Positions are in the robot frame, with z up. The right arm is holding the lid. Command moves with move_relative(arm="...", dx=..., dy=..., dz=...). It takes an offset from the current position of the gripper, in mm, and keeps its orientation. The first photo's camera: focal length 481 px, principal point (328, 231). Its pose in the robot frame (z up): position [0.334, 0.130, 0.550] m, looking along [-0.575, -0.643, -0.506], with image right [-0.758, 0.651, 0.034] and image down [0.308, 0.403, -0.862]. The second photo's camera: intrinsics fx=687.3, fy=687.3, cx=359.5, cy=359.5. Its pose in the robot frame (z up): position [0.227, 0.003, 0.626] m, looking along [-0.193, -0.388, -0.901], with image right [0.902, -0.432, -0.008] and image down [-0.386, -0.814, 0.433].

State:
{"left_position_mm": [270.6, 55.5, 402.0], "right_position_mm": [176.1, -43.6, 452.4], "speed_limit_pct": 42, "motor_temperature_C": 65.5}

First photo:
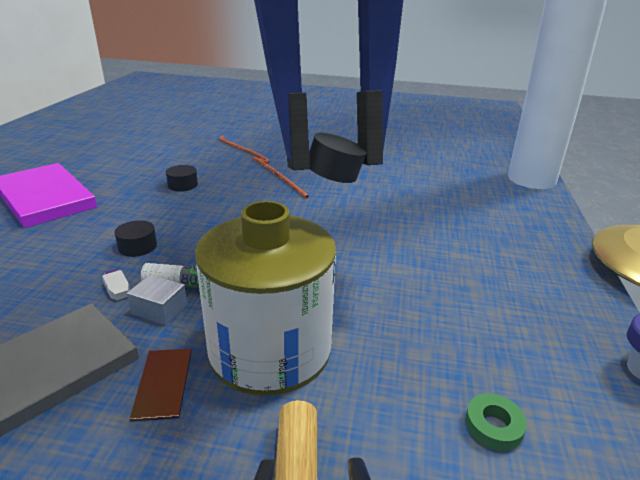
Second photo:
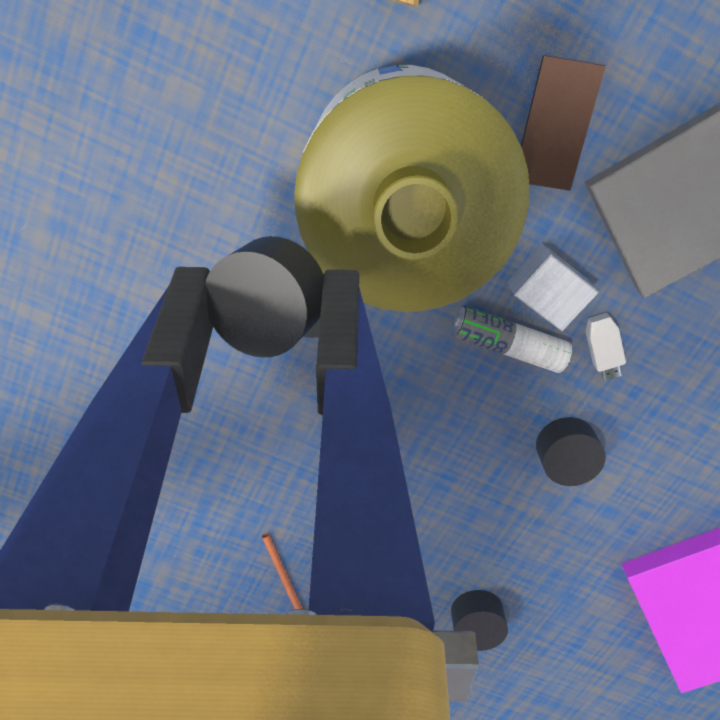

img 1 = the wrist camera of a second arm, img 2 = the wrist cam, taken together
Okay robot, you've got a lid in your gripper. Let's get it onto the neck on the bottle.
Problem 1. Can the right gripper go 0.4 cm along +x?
move_relative(arm="right", dx=4.0, dy=0.0, dz=0.0)
